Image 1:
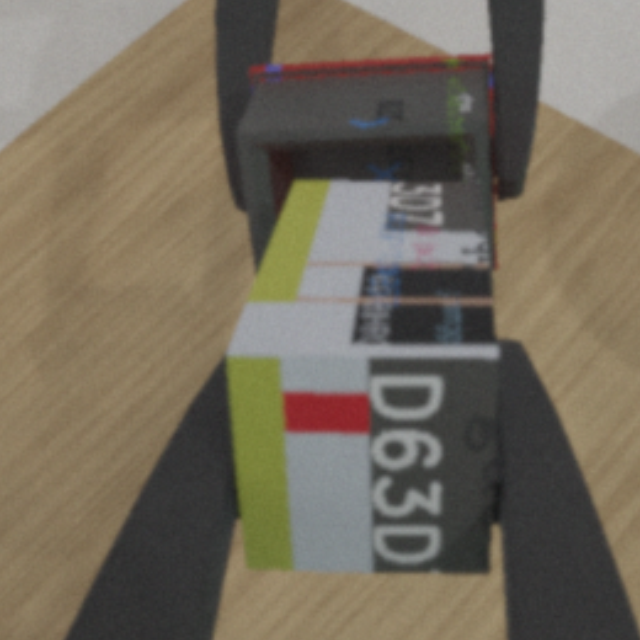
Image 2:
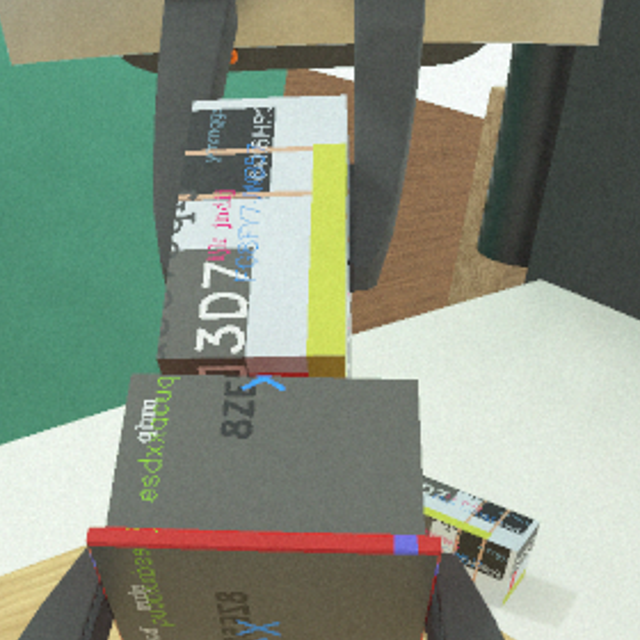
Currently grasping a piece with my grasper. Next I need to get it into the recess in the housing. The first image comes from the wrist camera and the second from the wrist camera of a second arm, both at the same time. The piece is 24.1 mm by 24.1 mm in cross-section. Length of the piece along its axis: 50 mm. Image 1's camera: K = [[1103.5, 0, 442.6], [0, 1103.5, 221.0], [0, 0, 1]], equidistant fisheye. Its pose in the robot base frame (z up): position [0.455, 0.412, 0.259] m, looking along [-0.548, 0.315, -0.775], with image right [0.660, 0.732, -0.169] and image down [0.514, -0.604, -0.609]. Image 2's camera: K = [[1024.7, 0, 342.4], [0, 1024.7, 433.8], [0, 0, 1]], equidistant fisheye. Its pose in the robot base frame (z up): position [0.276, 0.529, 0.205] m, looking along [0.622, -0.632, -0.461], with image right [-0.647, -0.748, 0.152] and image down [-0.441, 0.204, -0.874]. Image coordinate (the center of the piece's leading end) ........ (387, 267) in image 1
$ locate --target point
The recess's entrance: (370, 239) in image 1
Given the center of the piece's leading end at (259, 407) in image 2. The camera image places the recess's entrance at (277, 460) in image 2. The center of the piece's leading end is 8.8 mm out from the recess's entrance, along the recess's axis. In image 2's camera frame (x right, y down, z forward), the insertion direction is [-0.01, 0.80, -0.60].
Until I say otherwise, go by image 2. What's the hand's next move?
Swing the piece's back end 7° away from the camera, pivoting on its leading end. Roll it 4° counterclockwise, as seen from its back end. Shift the piece 0.0028 m right. Then guide it straight in.
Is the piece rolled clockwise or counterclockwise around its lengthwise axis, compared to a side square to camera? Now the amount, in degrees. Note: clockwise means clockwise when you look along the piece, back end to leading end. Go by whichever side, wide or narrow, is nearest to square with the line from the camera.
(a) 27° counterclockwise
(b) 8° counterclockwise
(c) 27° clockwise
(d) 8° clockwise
d
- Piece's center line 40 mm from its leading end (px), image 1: (370, 418)
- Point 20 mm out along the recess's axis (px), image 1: (361, 313)
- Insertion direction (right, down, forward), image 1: [0.00, -0.45, 0.89]
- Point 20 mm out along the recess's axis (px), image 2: (283, 347)
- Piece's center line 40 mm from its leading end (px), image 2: (272, 194)
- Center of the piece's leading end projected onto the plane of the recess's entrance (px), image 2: (255, 459)
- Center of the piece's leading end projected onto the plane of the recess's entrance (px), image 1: (390, 237)
